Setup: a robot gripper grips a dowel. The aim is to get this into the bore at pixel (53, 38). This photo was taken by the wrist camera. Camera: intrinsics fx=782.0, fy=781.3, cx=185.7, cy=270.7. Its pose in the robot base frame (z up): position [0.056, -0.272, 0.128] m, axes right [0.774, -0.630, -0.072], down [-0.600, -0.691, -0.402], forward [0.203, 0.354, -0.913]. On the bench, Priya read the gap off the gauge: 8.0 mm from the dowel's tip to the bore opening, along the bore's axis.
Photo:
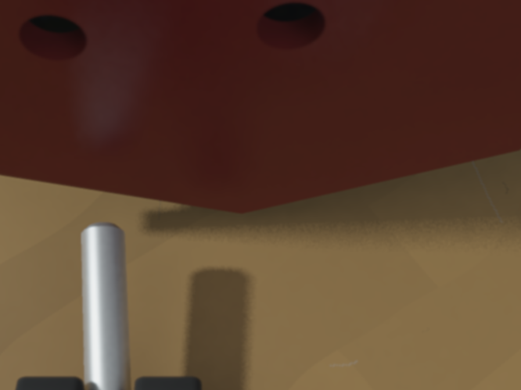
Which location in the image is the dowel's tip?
[103, 227]
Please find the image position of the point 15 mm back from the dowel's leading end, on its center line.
[105, 317]
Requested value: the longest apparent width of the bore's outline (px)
69 px
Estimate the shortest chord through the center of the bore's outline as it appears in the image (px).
44 px
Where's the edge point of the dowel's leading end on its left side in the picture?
[88, 227]
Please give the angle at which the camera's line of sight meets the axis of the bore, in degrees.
50 degrees
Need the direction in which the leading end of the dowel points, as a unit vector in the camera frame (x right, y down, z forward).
[-0.06, -0.95, 0.30]
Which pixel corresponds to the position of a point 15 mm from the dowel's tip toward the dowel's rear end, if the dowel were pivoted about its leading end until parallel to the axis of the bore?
[98, 314]
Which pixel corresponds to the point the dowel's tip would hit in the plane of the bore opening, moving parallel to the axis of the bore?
[105, 184]
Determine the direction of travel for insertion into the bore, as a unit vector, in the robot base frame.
[0.63, 0.78, 0.00]
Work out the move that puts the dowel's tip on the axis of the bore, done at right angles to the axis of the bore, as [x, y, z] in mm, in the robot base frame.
[-0.3, 0.3, 35.9]
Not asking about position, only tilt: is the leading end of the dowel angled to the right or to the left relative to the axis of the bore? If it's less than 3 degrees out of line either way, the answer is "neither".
left
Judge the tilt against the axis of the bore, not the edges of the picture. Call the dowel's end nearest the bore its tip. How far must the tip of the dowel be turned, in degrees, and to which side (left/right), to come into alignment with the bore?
4 degrees, right
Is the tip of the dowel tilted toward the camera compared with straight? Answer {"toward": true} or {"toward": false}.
{"toward": true}
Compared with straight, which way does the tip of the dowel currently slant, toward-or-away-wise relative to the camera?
Toward the camera
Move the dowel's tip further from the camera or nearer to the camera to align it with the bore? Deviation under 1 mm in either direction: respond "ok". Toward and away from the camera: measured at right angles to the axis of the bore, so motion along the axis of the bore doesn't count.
nearer
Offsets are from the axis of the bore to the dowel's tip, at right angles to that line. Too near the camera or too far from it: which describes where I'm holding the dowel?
Too far from it.
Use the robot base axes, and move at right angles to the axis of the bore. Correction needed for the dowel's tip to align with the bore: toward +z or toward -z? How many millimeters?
+z, 35.9 mm
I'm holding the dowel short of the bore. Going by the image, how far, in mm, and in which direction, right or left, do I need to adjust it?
8.5 mm, left
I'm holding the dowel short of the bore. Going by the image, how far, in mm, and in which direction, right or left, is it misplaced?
8.5 mm, right
